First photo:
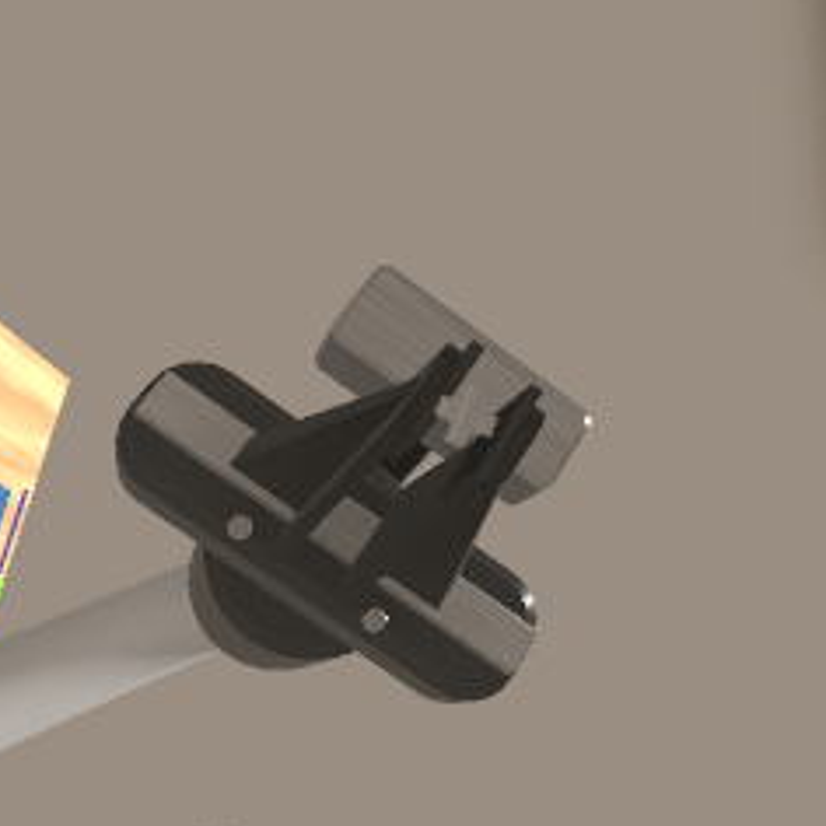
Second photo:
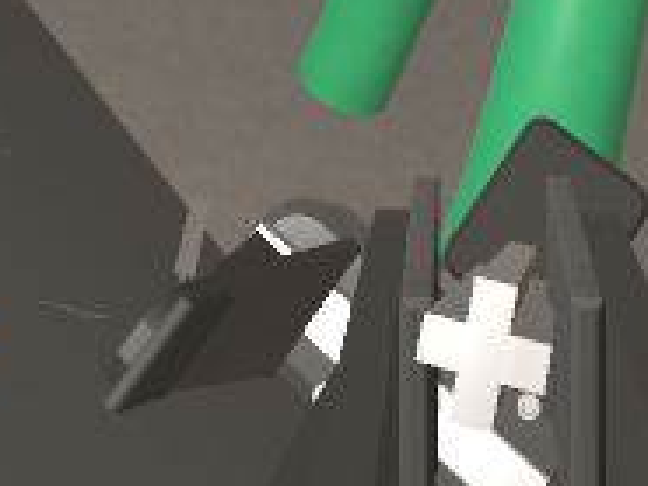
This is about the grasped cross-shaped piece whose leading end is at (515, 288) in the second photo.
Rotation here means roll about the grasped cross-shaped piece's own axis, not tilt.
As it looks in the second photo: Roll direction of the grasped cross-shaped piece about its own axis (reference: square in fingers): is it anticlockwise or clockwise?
clockwise
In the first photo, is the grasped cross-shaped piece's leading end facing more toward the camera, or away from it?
toward
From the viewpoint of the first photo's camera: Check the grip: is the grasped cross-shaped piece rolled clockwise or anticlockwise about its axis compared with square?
anticlockwise
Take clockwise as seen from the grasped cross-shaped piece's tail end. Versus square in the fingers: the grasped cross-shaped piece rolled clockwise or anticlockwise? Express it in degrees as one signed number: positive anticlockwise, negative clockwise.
-13
